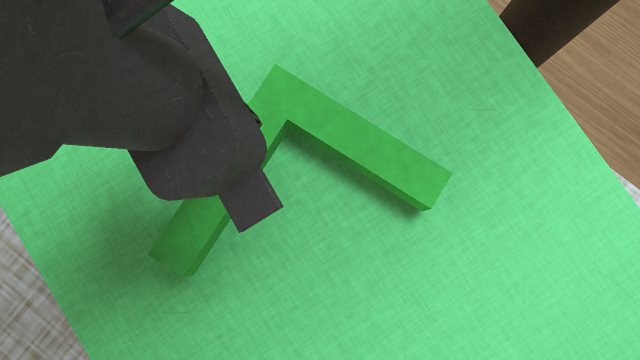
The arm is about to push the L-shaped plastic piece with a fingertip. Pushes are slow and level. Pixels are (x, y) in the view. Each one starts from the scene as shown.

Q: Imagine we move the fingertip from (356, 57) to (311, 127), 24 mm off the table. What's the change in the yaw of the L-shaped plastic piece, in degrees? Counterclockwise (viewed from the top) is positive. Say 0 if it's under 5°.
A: 0

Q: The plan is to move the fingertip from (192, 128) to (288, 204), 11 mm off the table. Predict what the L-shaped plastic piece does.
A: It slides, and turns counterclockwise by about 30° (seen from above).

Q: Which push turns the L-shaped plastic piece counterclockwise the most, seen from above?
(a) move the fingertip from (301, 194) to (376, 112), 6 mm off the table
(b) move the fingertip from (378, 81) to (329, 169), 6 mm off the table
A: (a)

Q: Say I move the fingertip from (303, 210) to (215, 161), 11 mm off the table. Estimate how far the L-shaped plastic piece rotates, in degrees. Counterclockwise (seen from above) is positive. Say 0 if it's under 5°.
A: -19

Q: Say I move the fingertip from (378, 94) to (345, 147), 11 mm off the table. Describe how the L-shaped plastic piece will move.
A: It slides, and turns clockwise by about 10° (seen from above).

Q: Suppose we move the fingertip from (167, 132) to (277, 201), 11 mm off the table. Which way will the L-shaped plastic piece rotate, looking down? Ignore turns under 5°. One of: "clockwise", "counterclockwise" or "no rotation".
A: counterclockwise

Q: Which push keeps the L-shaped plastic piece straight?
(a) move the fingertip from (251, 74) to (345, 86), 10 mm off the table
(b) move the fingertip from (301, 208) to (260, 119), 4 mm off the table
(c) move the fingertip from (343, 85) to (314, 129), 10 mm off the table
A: (c)
